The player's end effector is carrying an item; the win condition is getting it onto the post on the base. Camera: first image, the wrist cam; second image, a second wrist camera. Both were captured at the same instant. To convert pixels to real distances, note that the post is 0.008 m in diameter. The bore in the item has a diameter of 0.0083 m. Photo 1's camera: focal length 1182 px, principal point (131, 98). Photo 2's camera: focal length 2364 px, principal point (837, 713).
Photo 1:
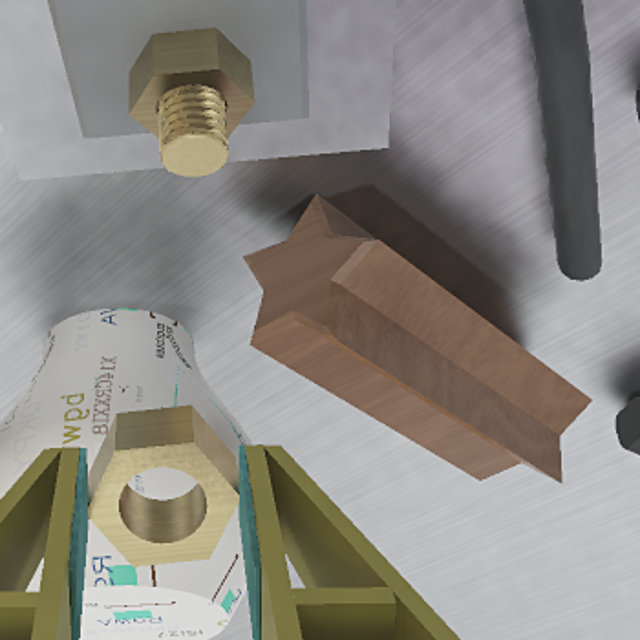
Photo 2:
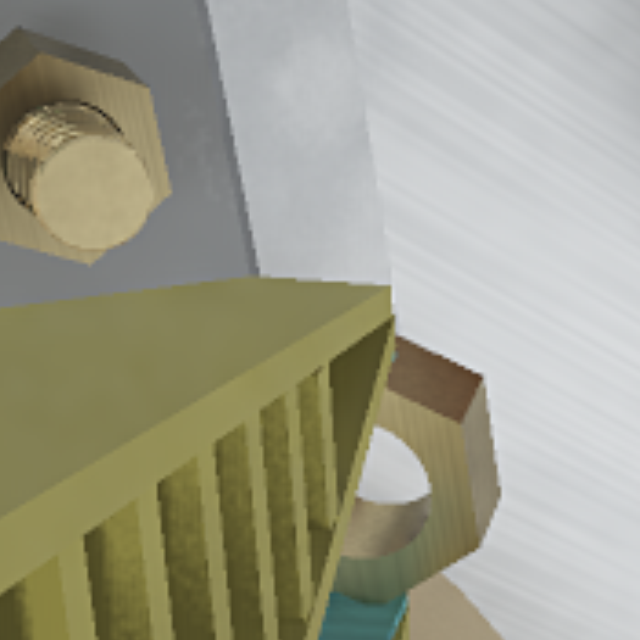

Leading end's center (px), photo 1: (162, 463)
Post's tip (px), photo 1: (194, 157)
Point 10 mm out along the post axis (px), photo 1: (198, 231)
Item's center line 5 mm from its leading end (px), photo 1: (162, 494)
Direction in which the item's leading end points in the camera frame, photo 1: [0.01, -0.29, 0.96]
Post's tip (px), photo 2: (95, 195)
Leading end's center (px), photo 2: (382, 437)
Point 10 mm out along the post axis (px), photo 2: (137, 245)
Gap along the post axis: 32.9 mm
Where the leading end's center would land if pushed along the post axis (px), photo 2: (210, 248)
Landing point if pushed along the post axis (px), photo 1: (154, 195)

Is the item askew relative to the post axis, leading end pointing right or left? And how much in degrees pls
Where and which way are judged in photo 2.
Right, 33 degrees

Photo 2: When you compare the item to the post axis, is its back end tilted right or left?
Left

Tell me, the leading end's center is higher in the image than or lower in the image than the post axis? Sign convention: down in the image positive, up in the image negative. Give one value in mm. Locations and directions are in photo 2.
5.0

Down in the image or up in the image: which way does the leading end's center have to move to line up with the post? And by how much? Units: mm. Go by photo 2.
Up, 5.0 mm

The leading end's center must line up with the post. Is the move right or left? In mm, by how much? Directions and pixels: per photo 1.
Right, 4.8 mm
